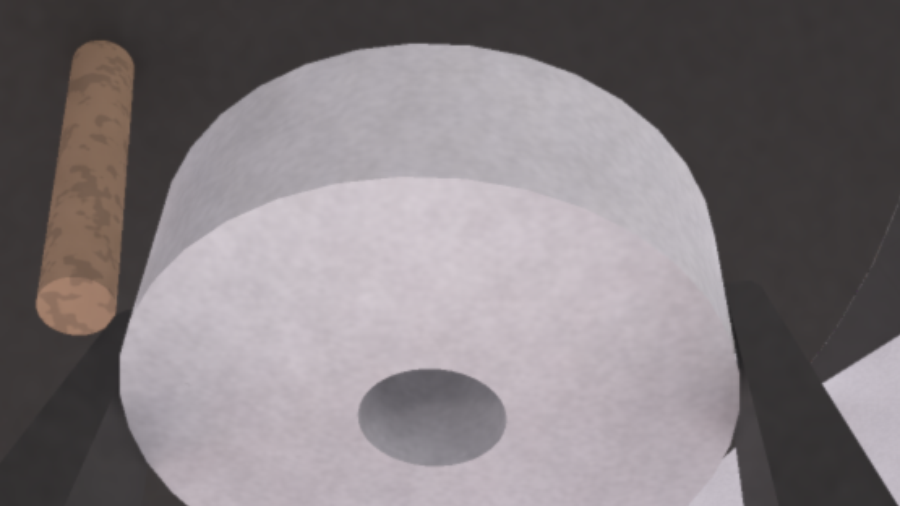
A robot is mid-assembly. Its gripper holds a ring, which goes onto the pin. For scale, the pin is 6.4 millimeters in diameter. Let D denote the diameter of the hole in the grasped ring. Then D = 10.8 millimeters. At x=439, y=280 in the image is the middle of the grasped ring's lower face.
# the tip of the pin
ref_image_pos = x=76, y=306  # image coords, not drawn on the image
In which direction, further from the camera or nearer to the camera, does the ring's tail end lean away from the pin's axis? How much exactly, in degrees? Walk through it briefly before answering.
Leading end at x=439, y=280
10 mm back along its center line: x=435, y=370
If it were straight, that would be at x=458, y=362
The difference has a component of 7.5 px further from the camera
At about 9.81 px/mm, that's 7.5 / 9.81 = 0.8 mm
Its tail end leans asin(0.8 / 10) = 5° that way, so its leading end points nearer to the camera
Final answer: further, 5°
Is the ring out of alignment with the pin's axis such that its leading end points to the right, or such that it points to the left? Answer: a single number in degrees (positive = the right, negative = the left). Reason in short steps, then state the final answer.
Leading end at x=439, y=280
10 mm back along its center line: x=435, y=370
If it were straight, that would be at x=458, y=362
The difference has a component of 22.8 px to the left
At about 13.15 px/mm, that's 22.8 / 13.15 = 1.7 mm
Its tail end leans asin(1.7 / 10) = 10° that way, so its leading end points to the right
Final answer: 10
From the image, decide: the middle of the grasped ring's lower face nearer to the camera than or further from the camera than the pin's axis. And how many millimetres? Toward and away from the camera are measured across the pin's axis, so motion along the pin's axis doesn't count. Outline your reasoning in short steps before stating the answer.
Leading end at x=439, y=280, pin at x=76, y=306
Gap along the axis ≈ 7.6 mm
Pushed straight on, it lands at x=427, y=224
Its miss has a component of 68.4 px nearer to the camera
Scale that way ≈ 9.29 px/mm
Offset = 68.4 / 9.29 = 7.4 mm
Final answer: nearer, 7.4 mm
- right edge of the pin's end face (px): x=115, y=304
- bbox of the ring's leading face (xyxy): [162, 42, 714, 453]
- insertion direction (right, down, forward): [-0.18, -0.66, 0.73]
